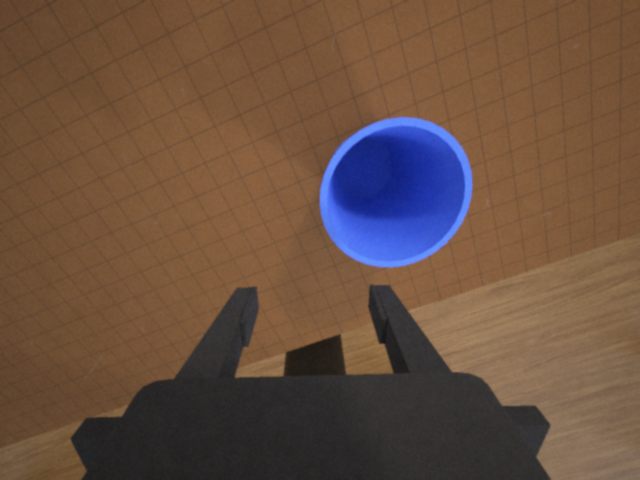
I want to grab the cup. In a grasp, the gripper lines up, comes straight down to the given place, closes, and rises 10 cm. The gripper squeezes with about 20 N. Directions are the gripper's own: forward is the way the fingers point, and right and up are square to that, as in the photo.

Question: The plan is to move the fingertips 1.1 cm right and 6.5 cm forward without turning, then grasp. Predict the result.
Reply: A finger hits the cup on the way in.

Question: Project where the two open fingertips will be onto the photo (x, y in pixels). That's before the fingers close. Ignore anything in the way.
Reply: (291, 242) and (367, 241)

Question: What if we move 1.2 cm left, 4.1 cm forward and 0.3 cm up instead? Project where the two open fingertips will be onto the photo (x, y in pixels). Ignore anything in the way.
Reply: (249, 255) and (337, 253)

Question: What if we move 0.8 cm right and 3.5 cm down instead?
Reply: (280, 354) and (380, 352)

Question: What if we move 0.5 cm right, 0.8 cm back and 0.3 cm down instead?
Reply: (266, 314) and (382, 311)

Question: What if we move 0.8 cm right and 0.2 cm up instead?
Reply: (274, 294) and (385, 292)
